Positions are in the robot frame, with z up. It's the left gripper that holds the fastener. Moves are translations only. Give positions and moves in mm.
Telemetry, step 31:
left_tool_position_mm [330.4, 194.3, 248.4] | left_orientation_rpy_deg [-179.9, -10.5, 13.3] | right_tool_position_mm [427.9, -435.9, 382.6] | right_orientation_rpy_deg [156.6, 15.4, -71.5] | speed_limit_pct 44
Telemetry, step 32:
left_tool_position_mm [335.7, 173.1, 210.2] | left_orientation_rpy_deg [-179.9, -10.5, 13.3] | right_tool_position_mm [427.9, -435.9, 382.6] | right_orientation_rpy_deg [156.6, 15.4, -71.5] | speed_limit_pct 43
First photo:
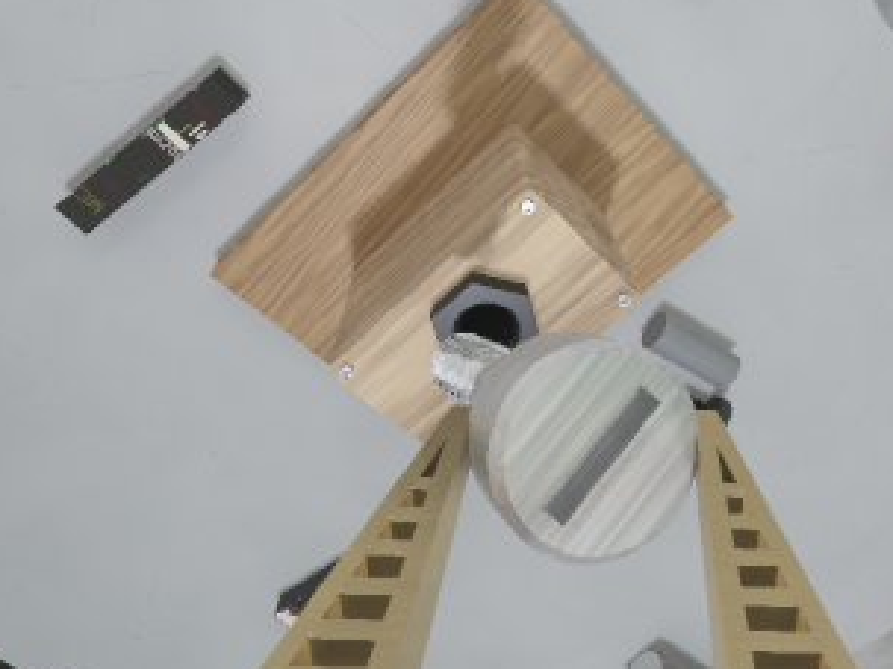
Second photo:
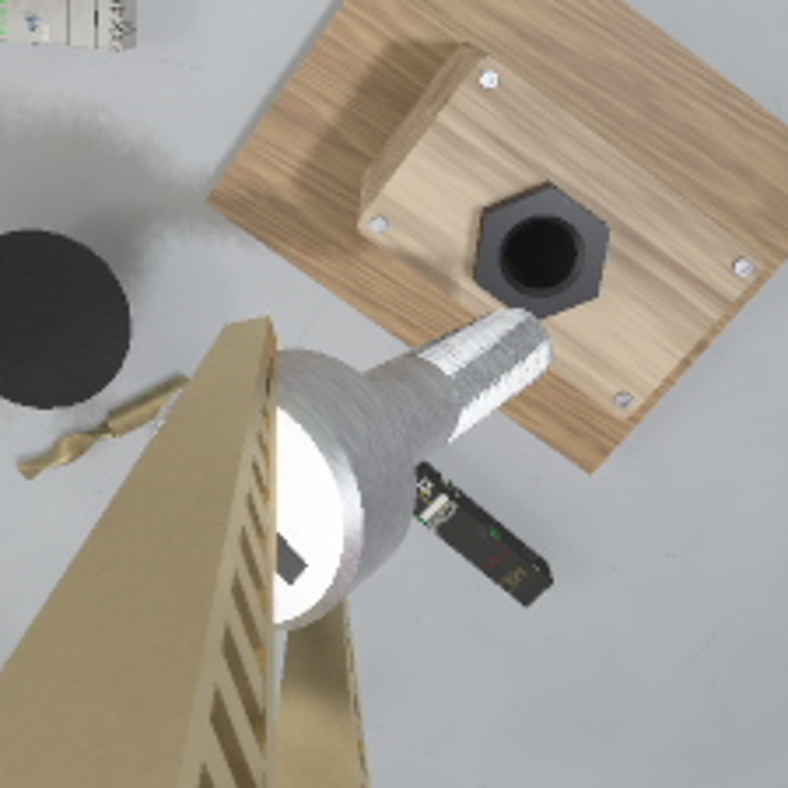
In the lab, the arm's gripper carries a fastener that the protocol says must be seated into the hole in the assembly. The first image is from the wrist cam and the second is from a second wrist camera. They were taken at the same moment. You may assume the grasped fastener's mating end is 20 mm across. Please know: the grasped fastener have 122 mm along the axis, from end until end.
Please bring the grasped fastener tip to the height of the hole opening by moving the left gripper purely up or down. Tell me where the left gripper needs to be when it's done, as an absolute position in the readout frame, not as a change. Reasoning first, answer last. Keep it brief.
Now at [335.7, 173.1, 210.2]
Move by [0.0, 0.0, -45.0]
x: 335.7 + 0.0 = 335.7
y: 173.1 + 0.0 = 173.1
z: 210.2 - 45.0 = 165.2
=> [335.7, 173.1, 165.2]
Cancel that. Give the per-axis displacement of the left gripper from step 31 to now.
[5.3, -21.2, -38.2]
